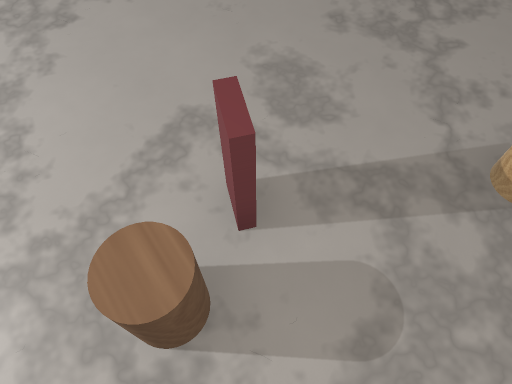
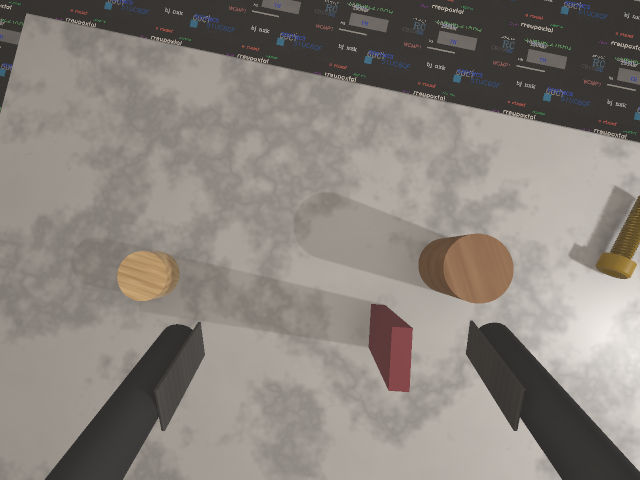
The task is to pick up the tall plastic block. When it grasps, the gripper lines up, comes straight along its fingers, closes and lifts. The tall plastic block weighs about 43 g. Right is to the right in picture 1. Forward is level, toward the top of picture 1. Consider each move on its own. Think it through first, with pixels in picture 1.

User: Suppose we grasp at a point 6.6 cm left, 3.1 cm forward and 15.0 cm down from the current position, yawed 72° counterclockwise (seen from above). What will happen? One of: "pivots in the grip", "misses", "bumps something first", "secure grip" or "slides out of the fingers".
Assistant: Open fingertips: (216, 95) and (211, 207)
Their height above the table: 5.5 cm
Way in: clear.
The fingers overlap it by 0.7 cm from their tips.
They meet a corner or a slope.
That's too steep for friction to hold.
Answer: slides out of the fingers

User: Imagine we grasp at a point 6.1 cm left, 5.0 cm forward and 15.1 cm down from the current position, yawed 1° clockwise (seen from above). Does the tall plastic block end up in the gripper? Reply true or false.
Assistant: Open fingertips: (157, 139) and (286, 107)
Their height above the table: 5.4 cm
Way in: clear.
Between the pads: nothing. They close 0.5 cm to the side of it.
Answer: false

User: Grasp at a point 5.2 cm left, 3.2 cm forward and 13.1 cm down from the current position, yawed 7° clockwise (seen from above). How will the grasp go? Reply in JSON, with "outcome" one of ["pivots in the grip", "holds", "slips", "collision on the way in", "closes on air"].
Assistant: Open fingertips: (159, 137) and (307, 113)
Their height above the table: 7.4 cm
Way in: clear.
The fingers overlap it by 2.7 cm from their tips.
Width at the pads: 1.2 cm
Once gripped, the pads press on it head-on.
Weight: about 43 g
Center of mass: (237, 164)
The pads can hold that.
Answer: {"outcome": "holds"}

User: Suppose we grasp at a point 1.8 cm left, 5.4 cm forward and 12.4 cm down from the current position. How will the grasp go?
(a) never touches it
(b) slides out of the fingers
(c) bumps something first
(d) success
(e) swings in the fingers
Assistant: Open fingertips: (226, 103) and (362, 69)
Their height above the table: 8.1 cm
Way in: a finger hits the tall plastic block at (213, 85).
Answer: c

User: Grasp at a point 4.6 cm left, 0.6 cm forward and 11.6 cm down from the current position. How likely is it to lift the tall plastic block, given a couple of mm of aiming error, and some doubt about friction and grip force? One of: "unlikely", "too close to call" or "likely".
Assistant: Open fingertips: (161, 167) and (324, 123)
Their height above the table: 9.0 cm
Way in: clear.
The fingers overlap it by 1.3 cm from their tips.
Width at the pads: 1.3 cm
Once gripped, the pads press on it head-on.
Weight: about 43 g
Center of mass: (237, 164)
The pads can hold that.
Answer: likely
